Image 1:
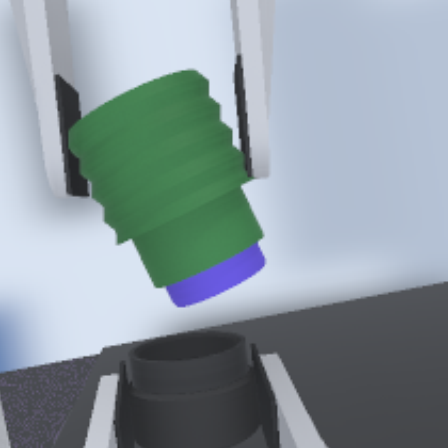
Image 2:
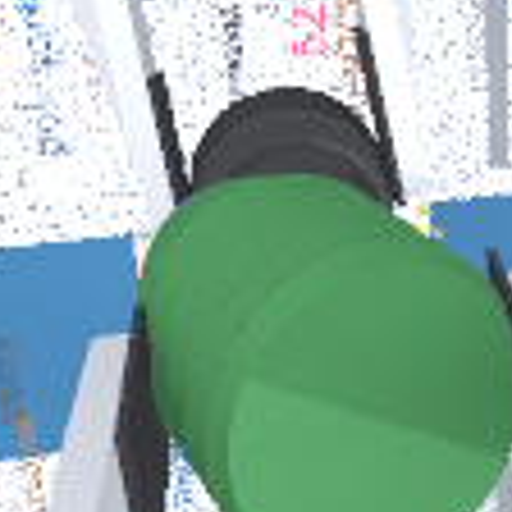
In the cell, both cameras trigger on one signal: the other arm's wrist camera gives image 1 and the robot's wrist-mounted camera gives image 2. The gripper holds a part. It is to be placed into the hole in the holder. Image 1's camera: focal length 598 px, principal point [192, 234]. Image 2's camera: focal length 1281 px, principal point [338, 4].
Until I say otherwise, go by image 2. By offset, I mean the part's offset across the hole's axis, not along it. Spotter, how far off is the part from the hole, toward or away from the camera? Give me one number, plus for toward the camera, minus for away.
+2.3 mm

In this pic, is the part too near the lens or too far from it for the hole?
Too near

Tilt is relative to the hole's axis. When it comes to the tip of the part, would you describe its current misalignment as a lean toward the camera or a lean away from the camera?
Away

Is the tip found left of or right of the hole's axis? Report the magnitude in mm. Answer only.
11.5 mm left

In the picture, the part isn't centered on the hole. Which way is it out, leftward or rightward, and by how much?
Leftward, 11.5 mm

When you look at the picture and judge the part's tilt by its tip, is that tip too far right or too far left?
The tip is too far left.
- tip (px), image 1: [220, 284]
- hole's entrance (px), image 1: [187, 345]
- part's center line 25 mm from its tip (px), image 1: [180, 201]
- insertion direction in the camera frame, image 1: [0.12, 0.99, 0.05]
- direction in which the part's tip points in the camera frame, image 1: [0.44, 0.90, 0.05]
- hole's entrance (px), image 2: [296, 229]
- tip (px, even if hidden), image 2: [227, 266]
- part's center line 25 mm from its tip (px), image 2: [290, 328]
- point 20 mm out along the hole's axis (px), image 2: [305, 282]
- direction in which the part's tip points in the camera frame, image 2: [-0.42, -0.15, 0.90]
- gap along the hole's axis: 16.2 mm
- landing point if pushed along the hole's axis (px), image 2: [225, 225]
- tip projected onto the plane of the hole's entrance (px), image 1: [228, 343]

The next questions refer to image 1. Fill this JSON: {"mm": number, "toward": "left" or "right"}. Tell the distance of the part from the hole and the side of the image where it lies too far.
{"mm": 11.2, "toward": "right"}

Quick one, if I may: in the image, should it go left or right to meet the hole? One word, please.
left
